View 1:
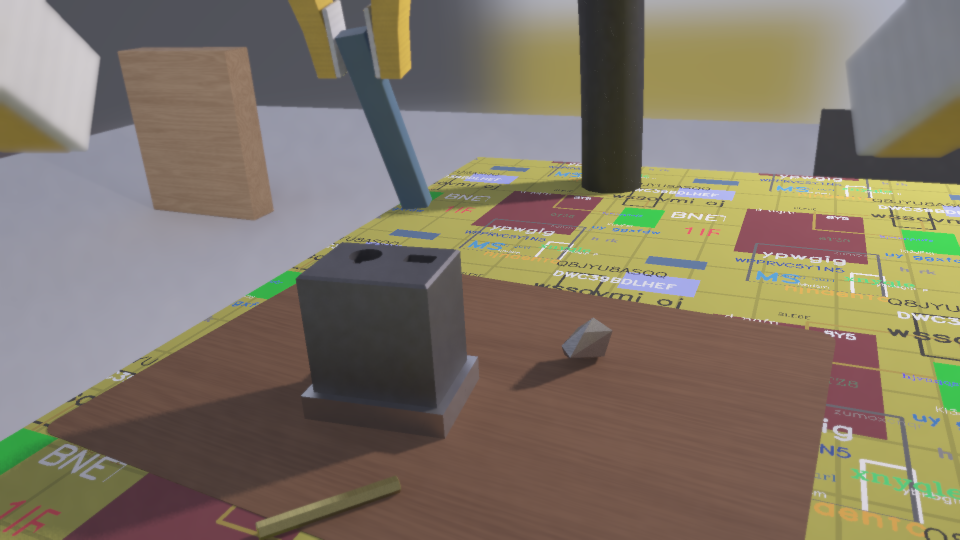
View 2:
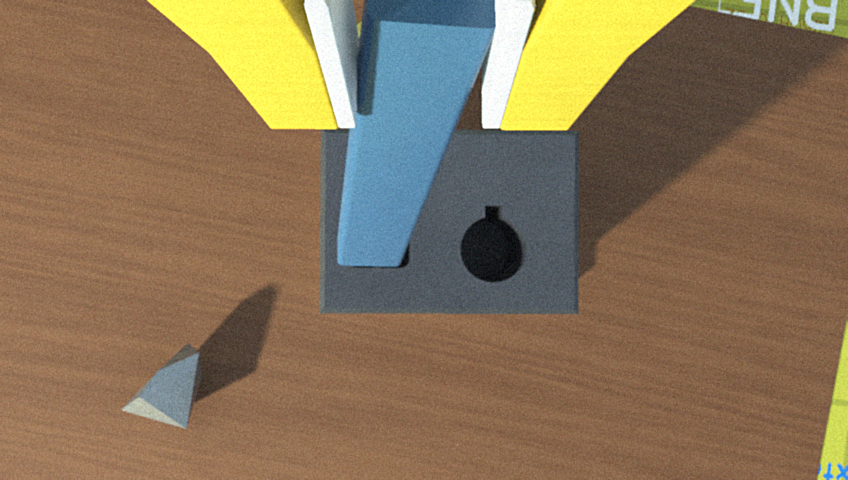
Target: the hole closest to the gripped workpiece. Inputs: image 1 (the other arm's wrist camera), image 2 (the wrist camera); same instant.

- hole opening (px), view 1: (420, 258)
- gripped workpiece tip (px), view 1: (417, 203)
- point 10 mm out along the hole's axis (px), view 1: (418, 238)
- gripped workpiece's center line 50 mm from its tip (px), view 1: (378, 102)
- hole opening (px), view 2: (379, 248)
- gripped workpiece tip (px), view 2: (369, 248)
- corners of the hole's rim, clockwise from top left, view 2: (348, 229), (409, 229), (409, 267), (348, 267)
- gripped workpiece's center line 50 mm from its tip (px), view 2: (398, 134)
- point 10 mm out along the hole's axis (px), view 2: (377, 248)
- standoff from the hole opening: 26 mm
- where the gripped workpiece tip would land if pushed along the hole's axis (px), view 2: (375, 248)
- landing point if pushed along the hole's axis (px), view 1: (421, 258)
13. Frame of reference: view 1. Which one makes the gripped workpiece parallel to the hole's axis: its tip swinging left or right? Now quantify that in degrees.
left, 14°
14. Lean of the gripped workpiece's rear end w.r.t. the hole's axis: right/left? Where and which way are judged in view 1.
left
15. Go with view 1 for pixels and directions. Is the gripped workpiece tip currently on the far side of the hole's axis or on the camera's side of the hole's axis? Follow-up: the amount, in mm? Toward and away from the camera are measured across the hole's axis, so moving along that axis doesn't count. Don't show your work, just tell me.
0 mm
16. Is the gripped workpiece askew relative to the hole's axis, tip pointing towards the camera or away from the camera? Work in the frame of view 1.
away
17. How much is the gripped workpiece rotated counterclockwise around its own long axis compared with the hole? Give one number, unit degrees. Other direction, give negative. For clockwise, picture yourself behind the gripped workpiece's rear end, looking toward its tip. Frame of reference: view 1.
0
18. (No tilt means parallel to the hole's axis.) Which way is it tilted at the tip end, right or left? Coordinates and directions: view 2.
left
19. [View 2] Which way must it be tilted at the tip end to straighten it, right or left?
right
